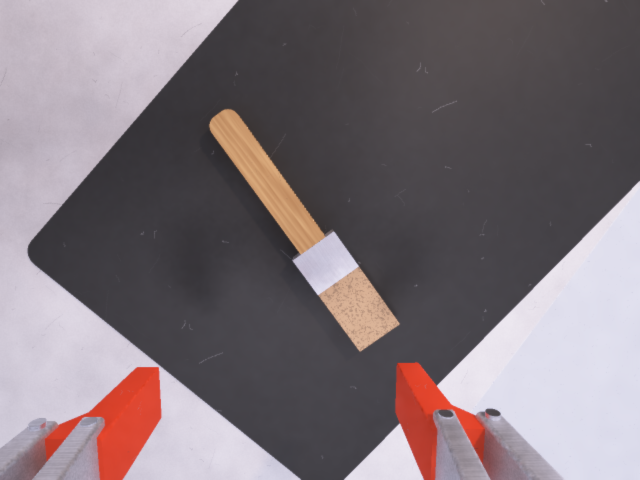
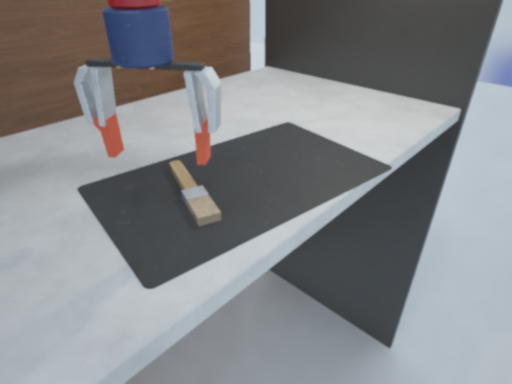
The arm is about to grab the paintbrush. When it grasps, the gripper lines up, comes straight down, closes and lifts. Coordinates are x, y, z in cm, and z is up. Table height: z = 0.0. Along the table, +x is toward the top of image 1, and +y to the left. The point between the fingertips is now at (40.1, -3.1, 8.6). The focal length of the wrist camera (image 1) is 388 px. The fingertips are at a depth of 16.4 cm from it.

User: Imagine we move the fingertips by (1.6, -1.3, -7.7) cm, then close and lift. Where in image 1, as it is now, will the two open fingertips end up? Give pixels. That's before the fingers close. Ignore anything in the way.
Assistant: (227, 301) and (388, 300)

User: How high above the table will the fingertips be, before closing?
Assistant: 0.9 cm

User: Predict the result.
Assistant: A finger hits the paintbrush on the way in.

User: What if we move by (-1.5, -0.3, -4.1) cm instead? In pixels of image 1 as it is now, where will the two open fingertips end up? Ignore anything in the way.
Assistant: (196, 378) and (383, 375)

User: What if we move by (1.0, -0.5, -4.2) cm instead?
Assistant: (197, 332) and (386, 330)

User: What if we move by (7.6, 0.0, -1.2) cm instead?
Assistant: (161, 208) and (394, 208)

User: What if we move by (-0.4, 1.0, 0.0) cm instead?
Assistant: (136, 403) and (372, 398)

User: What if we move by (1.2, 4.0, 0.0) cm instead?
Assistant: (58, 368) and (301, 364)

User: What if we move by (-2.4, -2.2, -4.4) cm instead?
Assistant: (233, 391) and (414, 388)

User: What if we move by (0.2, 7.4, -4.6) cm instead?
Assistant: (47, 346) and (238, 344)

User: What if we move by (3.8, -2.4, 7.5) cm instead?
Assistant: (138, 407) and (584, 398)
